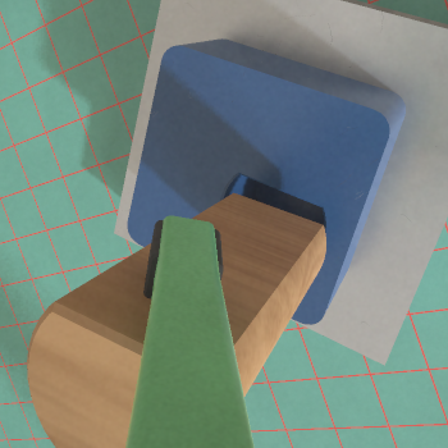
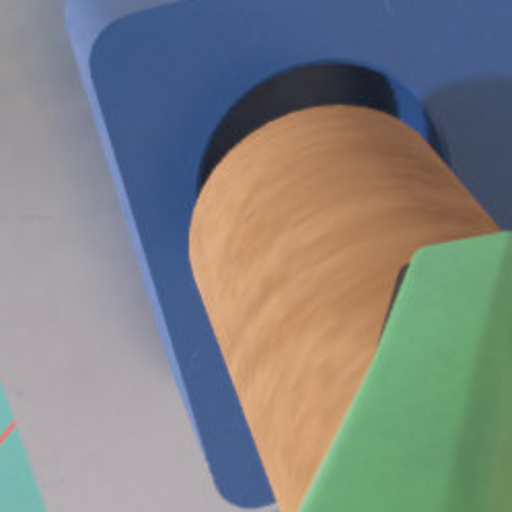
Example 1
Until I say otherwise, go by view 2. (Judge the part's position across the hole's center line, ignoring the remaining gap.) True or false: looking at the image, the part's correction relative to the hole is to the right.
True
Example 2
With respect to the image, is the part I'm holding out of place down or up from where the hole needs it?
down
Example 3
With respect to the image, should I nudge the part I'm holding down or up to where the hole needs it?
up
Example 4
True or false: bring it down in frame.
False
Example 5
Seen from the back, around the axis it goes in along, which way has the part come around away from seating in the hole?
Counterclockwise
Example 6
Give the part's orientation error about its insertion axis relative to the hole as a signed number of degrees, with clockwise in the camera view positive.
-2°
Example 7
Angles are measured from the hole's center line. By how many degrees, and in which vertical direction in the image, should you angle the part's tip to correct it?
7° down
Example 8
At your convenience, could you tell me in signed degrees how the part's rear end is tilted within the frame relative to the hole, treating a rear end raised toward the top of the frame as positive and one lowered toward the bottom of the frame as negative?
-7°
